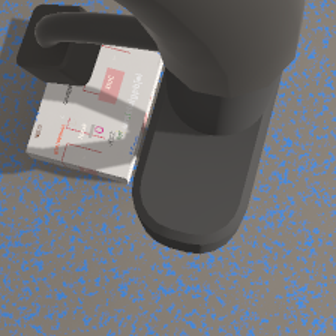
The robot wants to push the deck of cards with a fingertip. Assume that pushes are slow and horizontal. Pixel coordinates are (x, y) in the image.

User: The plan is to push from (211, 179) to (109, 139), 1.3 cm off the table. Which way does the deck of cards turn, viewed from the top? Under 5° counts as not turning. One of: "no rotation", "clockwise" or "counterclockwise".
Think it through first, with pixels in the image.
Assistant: In the image, it goes mostly left.
The center of mass is at (98, 100).
The push's line passes below the center of mass.
Pushing left, below the center of mass, turns it clockwise.
Answer: clockwise
